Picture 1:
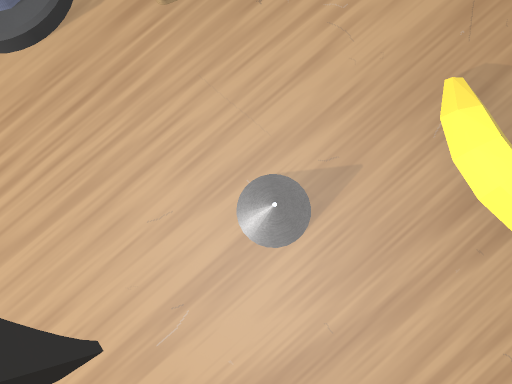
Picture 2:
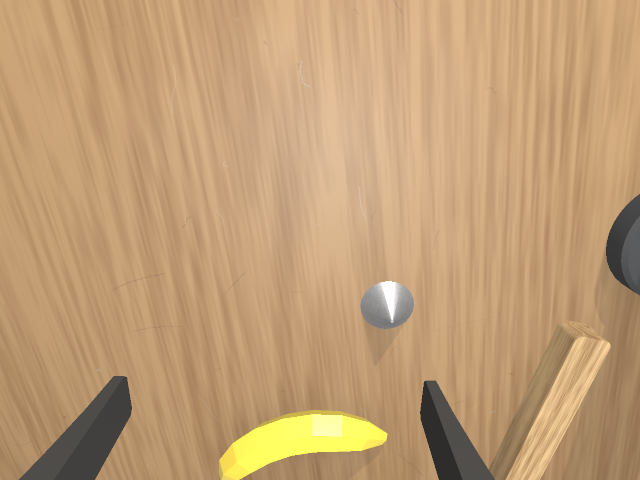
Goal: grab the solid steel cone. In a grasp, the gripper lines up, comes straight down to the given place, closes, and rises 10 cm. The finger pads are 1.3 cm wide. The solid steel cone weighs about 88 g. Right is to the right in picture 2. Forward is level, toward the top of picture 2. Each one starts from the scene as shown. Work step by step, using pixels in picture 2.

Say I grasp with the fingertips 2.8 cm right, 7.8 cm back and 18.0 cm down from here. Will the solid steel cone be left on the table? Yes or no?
Open fingertips: (284, 314) and (394, 315)
Their height above the table: 1.8 cm
Way in: a finger hits the solid steel cone at (395, 319).
Answer: Yes

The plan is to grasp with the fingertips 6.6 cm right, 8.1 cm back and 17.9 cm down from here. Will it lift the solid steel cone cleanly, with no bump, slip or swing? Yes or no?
Open fingertips: (335, 317) and (446, 319)
Their height above the table: 1.9 cm
Way in: clear.
The fingers overlap it by 0.5 cm from their tips.
They meet a corner or a slope.
That's too steep for friction to hold.
Answer: No
